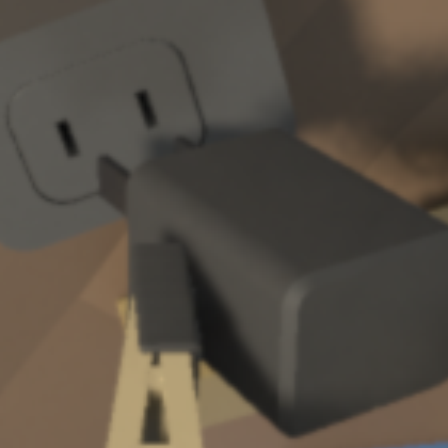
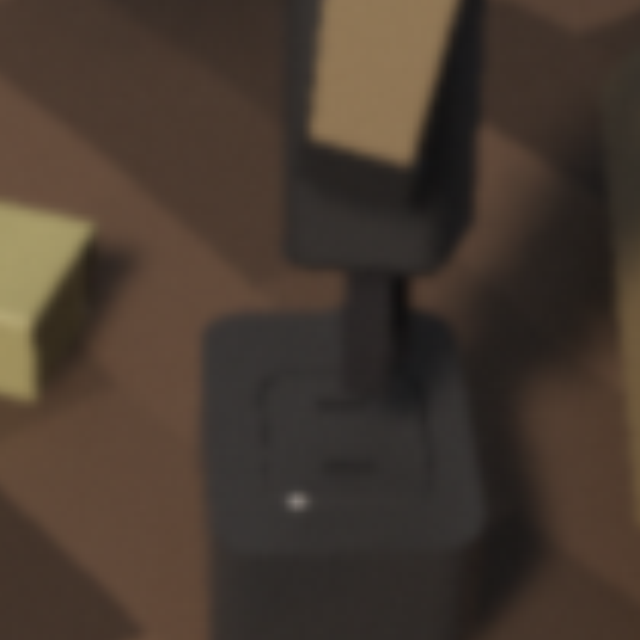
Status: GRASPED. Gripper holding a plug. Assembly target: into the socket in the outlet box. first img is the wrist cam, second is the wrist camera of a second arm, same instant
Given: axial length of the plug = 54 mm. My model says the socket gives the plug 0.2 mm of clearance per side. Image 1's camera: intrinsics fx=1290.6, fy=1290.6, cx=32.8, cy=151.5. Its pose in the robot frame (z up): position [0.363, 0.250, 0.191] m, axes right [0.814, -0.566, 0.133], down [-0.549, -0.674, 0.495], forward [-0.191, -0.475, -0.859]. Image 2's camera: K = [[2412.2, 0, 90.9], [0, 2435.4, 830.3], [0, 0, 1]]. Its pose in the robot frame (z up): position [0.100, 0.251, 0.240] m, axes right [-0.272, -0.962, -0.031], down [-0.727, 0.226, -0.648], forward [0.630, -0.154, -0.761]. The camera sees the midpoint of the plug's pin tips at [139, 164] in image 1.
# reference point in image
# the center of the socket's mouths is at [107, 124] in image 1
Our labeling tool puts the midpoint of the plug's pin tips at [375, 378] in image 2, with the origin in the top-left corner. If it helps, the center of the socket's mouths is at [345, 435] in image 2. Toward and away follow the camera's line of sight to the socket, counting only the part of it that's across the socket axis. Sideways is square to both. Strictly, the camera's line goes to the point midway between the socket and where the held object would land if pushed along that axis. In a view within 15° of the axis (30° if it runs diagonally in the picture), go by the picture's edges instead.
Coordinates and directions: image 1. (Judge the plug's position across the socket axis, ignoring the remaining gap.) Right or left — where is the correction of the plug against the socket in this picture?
Left

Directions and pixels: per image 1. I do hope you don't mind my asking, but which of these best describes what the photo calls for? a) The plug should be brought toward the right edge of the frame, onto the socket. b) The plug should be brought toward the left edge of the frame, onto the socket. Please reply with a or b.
b
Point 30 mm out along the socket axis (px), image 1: [149, 233]
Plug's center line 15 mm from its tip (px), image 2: [379, 268]

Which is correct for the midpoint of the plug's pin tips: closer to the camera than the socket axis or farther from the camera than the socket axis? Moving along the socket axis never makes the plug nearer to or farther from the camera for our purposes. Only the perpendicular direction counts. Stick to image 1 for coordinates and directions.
Farther

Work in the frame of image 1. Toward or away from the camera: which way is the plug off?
Away from the camera

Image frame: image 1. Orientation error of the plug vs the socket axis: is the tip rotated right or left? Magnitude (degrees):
19.2° left

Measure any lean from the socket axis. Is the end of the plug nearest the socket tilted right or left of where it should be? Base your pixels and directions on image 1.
left
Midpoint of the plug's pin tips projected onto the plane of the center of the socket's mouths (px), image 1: [129, 139]
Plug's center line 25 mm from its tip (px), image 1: [235, 233]
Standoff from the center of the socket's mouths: 0.0076 m
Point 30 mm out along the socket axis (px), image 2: [357, 251]

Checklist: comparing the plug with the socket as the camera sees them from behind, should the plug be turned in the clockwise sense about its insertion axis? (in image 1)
No

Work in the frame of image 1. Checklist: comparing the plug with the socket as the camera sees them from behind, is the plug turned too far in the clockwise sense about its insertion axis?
Yes
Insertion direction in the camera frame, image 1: [-0.13, -0.49, 0.86]
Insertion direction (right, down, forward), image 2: [0.03, 0.65, 0.76]
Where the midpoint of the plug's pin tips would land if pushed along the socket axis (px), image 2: [372, 422]

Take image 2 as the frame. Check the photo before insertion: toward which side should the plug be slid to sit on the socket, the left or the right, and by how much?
The left, 3.5 mm

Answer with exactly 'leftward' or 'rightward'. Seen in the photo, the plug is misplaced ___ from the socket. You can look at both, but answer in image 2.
rightward

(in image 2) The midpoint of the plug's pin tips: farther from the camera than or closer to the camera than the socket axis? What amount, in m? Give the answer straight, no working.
0.0028 m farther

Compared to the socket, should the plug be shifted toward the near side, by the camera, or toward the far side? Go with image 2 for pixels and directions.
Toward the near side, 2.8 mm.

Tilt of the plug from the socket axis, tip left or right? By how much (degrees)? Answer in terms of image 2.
2.1° right
